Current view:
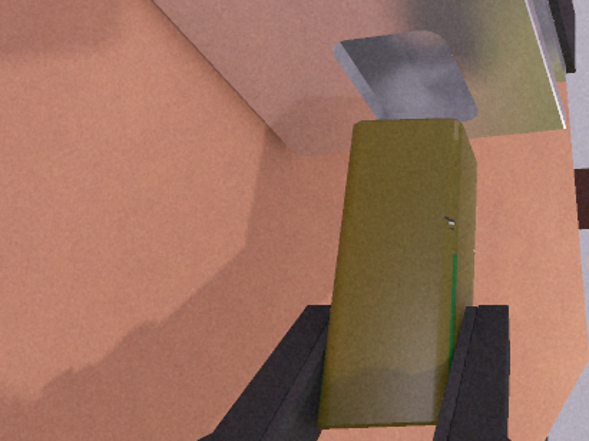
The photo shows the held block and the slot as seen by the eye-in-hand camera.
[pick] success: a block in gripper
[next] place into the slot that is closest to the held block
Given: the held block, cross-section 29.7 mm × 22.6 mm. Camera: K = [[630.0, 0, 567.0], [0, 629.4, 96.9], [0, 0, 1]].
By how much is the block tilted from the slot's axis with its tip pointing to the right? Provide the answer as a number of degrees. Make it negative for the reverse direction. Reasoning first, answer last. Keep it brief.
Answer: Tip at (420, 144)
50 mm back along its center line: (403, 388)
If it were straight, that would be at (378, 378)
The difference has a component of 27.7 px to the right
At about 5.58 px/mm, that's 27.7 / 5.58 = 5.0 mm
Its tail end leans asin(5.0 / 50) = 6° that way, so its tip points to the left
Final answer: -6

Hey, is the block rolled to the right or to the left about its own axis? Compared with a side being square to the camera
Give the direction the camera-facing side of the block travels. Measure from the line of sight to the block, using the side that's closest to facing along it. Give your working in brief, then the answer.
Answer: Across its tip, its midline runs from (372, 145) to (468, 142)
Square to the camera, that would run from (371, 141) to (468, 146)
So it's rolled about 13° to the left
Final answer: Left

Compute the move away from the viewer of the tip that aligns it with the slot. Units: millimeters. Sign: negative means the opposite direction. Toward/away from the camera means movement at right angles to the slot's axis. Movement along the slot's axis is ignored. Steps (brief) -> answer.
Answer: Tip at (420, 144), slot at (409, 84)
Gap along the axis ≈ 17.8 mm
Pushed straight in, it lands at (431, 83)
Its miss has a component of 4.2 px toward the viewer
Scale that way ≈ 2.58 px/mm
Offset = 4.2 / 2.58 = 1.6 mm
Final answer: 1.6

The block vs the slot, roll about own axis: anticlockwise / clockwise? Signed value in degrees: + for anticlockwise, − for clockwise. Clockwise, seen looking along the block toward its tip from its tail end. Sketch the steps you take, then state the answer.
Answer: Across its tip, its midline runs from (372, 145) to (468, 142)
Matched to the slot, that would run from (375, 148) to (466, 139)
So it's rolled about 10° clockwise
Final answer: -10

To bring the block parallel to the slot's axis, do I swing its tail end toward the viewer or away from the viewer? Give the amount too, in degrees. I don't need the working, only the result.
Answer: Toward, 12°

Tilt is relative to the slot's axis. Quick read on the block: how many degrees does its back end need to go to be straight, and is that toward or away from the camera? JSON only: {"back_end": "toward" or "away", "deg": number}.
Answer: {"back_end": "toward", "deg": 12}
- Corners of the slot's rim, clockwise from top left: (324, 42), (439, 27), (483, 119), (384, 130)
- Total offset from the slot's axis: 5.2 mm
